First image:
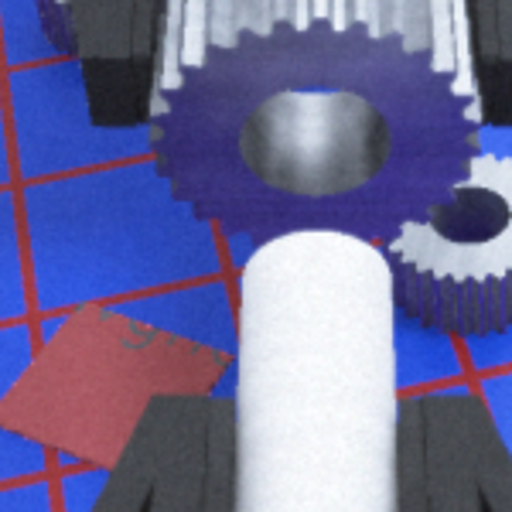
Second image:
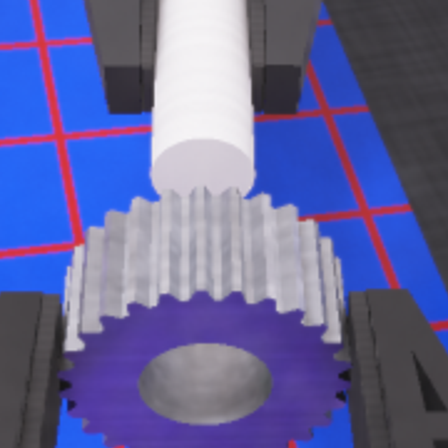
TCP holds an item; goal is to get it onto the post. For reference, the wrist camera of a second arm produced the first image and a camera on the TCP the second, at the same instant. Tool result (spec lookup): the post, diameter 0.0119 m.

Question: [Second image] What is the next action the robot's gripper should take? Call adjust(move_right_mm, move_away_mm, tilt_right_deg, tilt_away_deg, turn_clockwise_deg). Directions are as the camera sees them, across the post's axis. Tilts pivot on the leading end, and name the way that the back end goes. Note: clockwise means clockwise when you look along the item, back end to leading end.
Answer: adjust(-0.2, 0.1, 0, 0, 0)
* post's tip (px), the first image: (316, 282)
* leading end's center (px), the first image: (315, 142)
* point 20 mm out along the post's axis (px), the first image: (317, 109)
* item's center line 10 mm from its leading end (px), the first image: (315, 65)
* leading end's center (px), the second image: (204, 281)
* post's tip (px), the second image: (202, 175)
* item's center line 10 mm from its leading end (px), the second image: (205, 358)
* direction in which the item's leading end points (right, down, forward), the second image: [-0.03, -0.64, 0.76]
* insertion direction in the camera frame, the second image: [-0.03, -0.64, 0.77]
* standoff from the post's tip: 15.7 mm
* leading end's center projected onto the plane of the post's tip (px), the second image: (204, 174)
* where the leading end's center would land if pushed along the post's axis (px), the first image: (314, 280)
